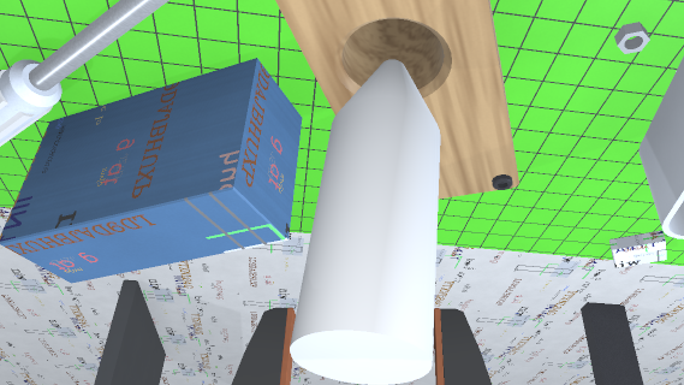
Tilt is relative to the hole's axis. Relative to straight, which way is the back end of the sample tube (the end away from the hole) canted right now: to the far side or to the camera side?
Camera side
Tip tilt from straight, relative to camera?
2° away from the camera.
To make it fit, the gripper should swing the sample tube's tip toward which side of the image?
Left
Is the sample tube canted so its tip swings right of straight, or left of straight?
Right
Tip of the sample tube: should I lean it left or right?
Left.
